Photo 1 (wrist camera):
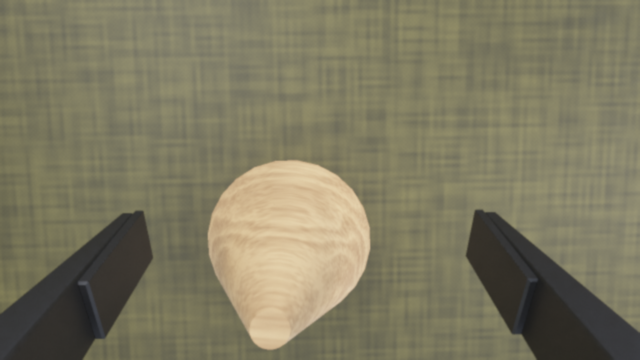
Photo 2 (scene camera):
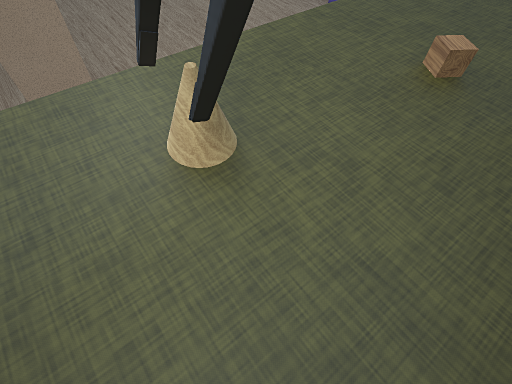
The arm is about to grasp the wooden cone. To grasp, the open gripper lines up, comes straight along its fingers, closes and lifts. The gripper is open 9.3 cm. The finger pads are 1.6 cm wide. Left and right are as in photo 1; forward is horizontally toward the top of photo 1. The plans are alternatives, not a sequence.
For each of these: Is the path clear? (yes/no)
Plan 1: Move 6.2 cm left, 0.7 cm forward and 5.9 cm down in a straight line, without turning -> no
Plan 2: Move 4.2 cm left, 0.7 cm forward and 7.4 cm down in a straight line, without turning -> no
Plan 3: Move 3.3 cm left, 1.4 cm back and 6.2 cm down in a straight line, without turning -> no
